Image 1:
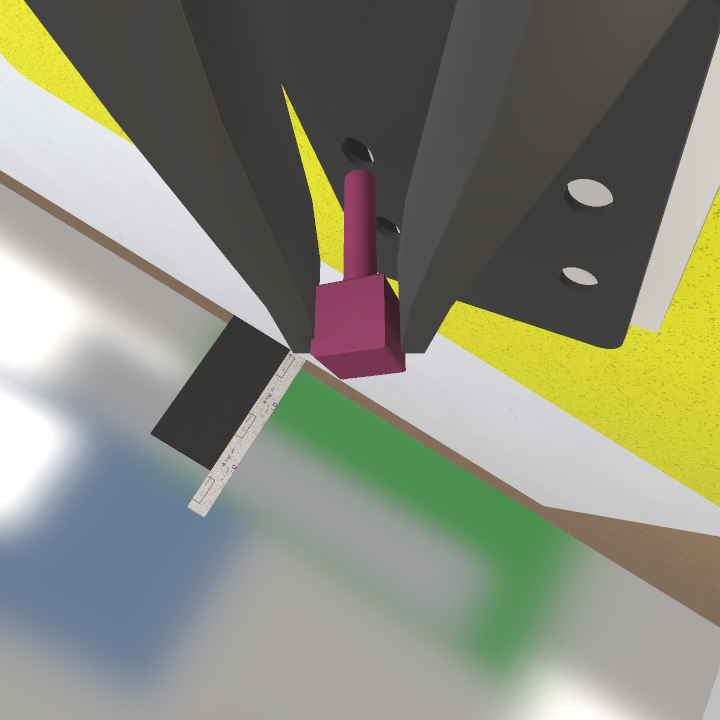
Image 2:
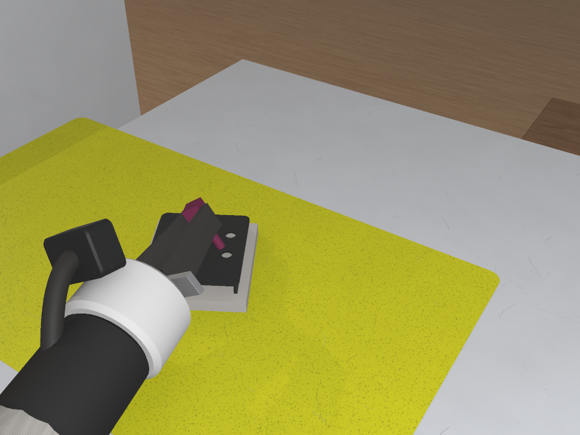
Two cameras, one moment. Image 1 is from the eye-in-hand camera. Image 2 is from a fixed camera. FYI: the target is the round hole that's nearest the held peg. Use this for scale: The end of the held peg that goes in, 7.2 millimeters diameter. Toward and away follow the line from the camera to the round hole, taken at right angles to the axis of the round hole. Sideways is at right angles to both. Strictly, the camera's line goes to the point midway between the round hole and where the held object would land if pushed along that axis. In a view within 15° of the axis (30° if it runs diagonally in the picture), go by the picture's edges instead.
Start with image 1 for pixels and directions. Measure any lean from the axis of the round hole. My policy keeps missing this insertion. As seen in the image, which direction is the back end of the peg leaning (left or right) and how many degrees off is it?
Right, 26 degrees
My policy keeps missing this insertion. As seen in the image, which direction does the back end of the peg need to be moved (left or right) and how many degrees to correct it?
Left, 26 degrees
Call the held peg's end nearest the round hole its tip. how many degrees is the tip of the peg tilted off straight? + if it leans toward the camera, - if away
-17°
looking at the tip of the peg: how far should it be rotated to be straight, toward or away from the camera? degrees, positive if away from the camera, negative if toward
-17°
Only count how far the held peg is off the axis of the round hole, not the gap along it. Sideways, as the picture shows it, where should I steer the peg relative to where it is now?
Further left
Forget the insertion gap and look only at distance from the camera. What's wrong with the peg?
Too close to the camera.
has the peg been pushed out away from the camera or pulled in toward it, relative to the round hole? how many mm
pulled in toward the camera, 1.8 mm
